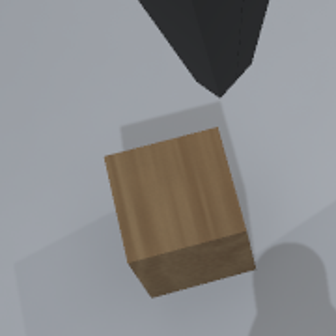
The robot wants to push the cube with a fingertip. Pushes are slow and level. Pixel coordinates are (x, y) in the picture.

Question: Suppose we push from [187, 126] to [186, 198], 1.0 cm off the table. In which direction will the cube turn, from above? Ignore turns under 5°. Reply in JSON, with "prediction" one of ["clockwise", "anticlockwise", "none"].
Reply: {"prediction": "none"}
